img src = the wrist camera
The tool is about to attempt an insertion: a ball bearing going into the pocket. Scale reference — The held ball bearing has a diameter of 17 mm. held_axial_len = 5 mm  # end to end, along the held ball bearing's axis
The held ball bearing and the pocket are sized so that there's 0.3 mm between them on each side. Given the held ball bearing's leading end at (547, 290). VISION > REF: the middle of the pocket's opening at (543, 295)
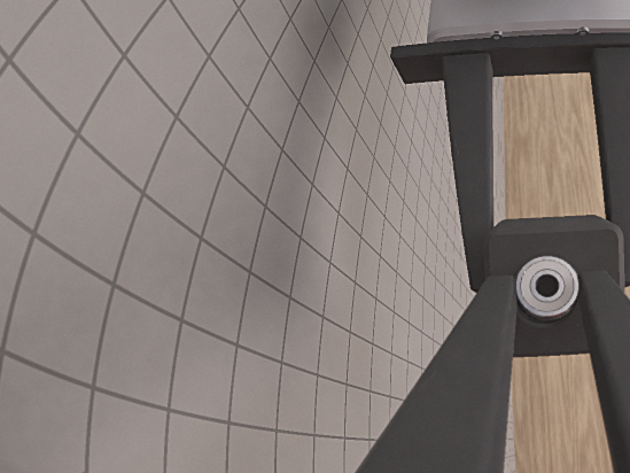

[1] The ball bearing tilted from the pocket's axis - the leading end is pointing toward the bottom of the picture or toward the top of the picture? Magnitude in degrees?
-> Down, 27.9°

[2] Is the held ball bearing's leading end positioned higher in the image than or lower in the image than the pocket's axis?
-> Higher

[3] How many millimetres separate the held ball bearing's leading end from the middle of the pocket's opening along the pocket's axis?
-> Unclear when looking along the axis: probably 0 to 9 mm. A look from the side would help.
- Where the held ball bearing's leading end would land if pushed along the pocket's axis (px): (546, 286)
